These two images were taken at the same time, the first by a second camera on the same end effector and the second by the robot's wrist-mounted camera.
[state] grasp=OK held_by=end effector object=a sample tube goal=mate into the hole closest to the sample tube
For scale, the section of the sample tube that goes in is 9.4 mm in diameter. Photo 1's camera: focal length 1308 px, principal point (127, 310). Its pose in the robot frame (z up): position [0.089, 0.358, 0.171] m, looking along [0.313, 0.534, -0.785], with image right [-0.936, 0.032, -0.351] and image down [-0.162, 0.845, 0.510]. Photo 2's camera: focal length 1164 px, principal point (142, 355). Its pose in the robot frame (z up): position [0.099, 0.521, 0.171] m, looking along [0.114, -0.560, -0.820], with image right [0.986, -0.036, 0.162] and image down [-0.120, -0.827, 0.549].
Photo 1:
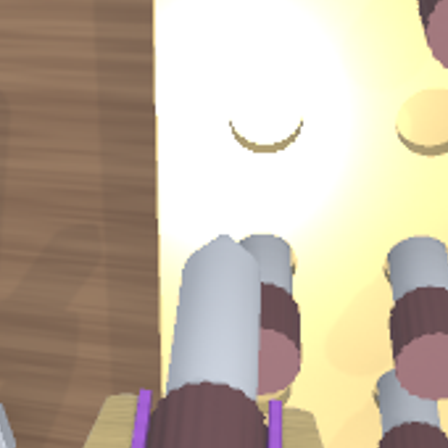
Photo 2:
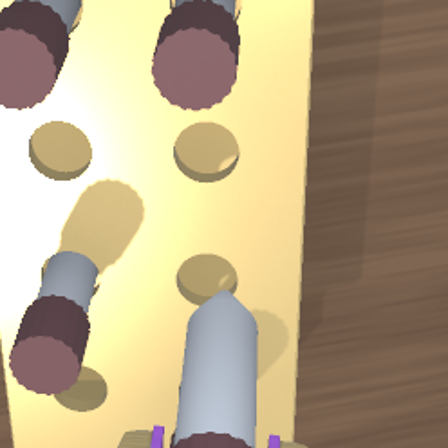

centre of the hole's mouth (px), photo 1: (266, 120)
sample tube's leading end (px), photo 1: (224, 242)
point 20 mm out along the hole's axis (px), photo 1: (264, 180)
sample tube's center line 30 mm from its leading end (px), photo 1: (212, 383)
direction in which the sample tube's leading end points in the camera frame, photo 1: [0.10, -0.53, 0.84]
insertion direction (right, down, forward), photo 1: [0.10, -0.53, 0.84]
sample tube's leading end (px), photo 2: (224, 297)
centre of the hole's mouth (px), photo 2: (206, 152)
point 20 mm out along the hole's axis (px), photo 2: (199, 207)
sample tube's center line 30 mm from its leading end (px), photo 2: (215, 430)
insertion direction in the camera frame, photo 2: [0.10, -0.56, 0.82]
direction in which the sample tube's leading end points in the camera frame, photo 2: [0.09, -0.56, 0.82]
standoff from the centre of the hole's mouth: 42.1 mm
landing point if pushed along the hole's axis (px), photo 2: (234, 167)
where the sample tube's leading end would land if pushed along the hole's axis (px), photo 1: (234, 104)
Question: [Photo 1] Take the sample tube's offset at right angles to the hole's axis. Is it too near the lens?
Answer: Yes
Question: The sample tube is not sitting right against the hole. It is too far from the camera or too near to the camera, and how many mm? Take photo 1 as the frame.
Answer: Too near to the camera, by 2.5 mm.
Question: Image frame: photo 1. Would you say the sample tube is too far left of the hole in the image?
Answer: Yes
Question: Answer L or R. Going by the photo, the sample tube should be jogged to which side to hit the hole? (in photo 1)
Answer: R
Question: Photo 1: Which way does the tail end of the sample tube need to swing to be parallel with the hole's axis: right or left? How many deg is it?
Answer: 0°
